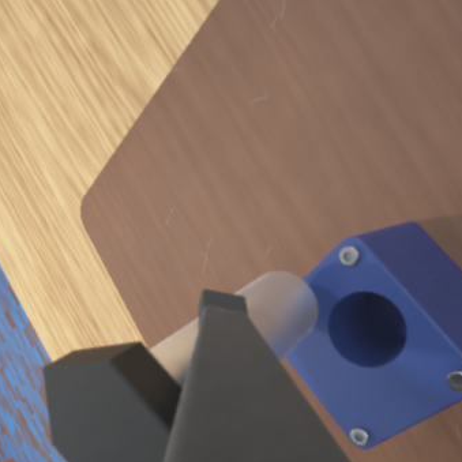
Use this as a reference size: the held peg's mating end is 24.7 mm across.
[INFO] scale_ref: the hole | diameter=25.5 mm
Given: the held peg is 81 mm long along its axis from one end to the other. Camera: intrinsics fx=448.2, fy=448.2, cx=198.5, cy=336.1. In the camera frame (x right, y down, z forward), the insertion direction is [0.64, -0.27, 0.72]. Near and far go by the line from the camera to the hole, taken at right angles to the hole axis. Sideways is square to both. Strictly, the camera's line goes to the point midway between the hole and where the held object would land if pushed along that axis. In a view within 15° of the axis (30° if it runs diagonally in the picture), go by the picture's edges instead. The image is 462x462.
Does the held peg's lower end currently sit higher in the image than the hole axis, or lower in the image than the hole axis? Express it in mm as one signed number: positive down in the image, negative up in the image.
-19.5
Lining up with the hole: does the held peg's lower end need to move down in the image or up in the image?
down
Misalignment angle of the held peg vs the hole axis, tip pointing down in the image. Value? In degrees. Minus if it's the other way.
-9
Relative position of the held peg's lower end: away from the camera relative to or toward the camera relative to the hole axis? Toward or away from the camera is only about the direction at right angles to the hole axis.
away
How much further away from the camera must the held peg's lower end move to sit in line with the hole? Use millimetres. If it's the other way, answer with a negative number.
-15.4
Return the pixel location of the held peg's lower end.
[282, 306]
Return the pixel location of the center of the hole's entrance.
[365, 330]
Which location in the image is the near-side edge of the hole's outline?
[401, 312]
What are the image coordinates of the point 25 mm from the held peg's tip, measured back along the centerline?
[245, 337]
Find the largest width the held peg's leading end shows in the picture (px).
74 px
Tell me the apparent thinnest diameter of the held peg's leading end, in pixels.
63 px
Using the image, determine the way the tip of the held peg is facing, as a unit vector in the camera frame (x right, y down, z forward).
[0.56, -0.40, 0.72]
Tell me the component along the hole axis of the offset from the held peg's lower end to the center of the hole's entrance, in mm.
11.7 mm
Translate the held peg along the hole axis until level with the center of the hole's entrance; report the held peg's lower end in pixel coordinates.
[299, 299]
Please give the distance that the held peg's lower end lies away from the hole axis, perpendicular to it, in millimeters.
24.9 mm
